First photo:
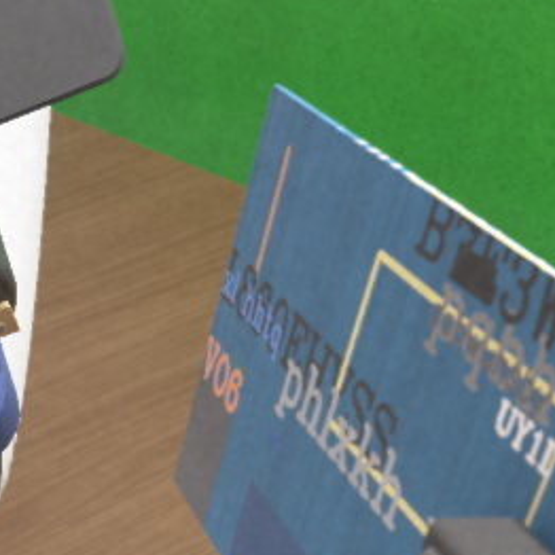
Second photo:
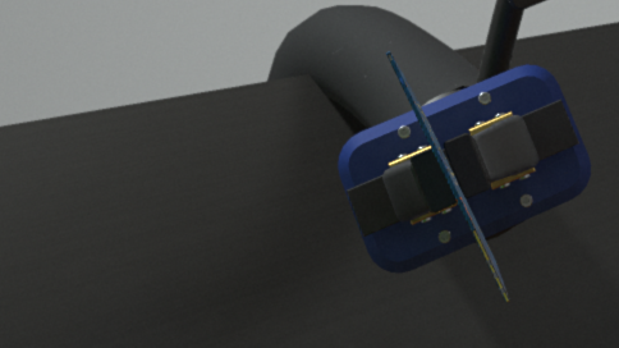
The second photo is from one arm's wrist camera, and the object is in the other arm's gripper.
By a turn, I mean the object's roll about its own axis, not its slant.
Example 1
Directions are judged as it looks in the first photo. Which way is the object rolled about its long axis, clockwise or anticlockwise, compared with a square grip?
clockwise
